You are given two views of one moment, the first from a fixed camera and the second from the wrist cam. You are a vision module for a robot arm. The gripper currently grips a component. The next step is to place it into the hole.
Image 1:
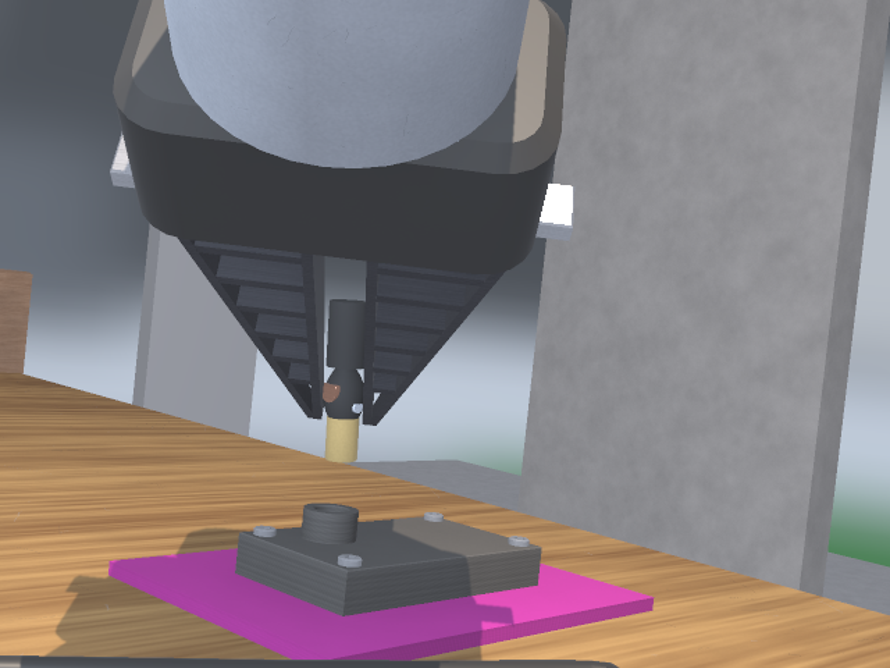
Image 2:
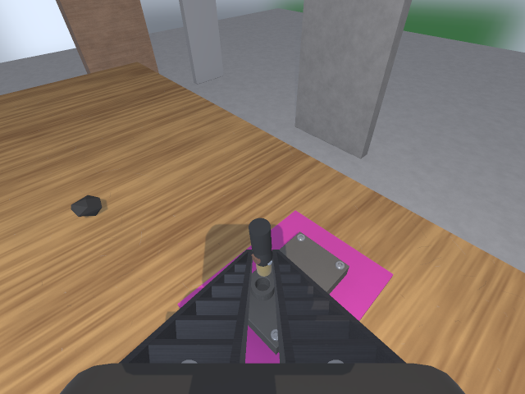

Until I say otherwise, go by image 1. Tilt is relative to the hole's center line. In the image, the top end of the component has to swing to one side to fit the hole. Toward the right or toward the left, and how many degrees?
Toward the right, 3°
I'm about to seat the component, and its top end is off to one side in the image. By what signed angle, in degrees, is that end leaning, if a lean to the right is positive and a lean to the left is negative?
-3°
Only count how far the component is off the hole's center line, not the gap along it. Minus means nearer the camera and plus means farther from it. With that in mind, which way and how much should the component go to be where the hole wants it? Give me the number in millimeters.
-1.4 mm
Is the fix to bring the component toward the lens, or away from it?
Toward the lens, 1.4 mm.
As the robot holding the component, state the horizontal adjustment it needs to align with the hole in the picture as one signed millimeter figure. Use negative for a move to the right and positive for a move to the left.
+1.3 mm
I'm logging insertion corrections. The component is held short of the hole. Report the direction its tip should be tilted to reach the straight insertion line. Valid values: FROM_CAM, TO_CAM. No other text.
TO_CAM
